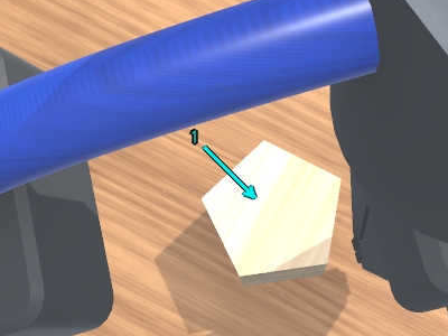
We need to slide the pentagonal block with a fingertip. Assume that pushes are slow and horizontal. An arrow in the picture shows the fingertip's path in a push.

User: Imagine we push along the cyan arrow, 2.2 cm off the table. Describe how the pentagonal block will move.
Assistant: It slides along with almost no turn.
